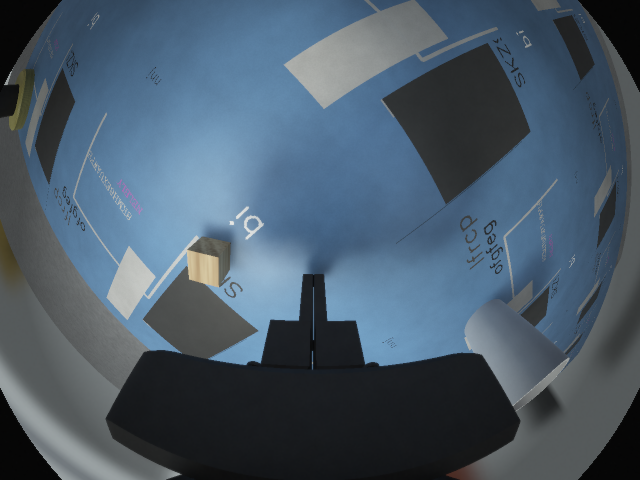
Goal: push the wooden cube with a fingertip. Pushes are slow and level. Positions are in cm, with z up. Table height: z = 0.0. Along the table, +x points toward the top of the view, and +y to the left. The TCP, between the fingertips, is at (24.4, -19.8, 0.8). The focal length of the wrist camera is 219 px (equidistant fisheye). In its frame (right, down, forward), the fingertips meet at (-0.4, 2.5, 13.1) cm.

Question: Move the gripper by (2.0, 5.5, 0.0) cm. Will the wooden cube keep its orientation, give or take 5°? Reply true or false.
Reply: false

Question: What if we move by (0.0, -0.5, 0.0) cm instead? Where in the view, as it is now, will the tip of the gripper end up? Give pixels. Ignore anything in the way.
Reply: (321, 280)
